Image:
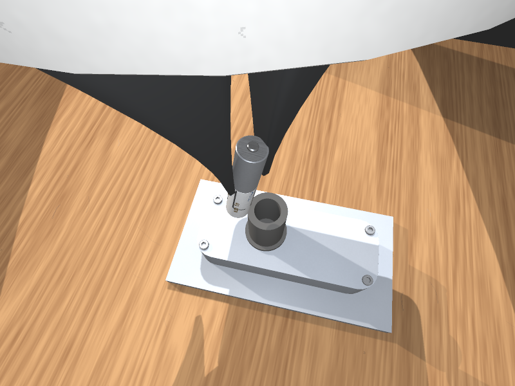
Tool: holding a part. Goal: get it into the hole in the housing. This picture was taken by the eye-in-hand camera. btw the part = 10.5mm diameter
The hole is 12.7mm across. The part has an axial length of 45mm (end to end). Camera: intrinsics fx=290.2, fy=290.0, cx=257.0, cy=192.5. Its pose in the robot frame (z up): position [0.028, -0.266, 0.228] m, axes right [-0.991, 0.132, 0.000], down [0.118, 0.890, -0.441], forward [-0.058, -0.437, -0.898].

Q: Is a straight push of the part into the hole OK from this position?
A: Not yet. Swing the part's rear end 9.5° left, pivoting on its tip. Move the part 14 mm right and 2 mm away from the camera. Then push it straight in.
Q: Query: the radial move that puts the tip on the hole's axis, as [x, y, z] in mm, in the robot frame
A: [-13.6, -0.3, 0.0]
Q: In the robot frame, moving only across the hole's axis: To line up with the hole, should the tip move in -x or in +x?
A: -x
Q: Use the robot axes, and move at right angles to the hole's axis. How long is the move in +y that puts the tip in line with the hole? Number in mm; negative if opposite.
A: 0
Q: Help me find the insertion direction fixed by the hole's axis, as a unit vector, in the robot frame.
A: [0.00, 0.00, -1.00]
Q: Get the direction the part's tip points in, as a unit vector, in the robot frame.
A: [0.17, 0.01, -0.99]
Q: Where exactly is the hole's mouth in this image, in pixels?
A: (267, 210)
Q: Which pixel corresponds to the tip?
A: (237, 207)
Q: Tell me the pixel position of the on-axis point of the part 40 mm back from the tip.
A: (250, 155)
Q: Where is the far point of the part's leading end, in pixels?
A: (237, 197)
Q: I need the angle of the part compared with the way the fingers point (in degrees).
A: 9.6°
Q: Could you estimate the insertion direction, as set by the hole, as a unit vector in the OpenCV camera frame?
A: [0.00, 0.44, 0.90]
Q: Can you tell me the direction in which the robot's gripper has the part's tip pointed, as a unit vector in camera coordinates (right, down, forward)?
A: [-0.16, 0.46, 0.87]
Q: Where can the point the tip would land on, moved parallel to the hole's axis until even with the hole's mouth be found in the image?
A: (238, 214)
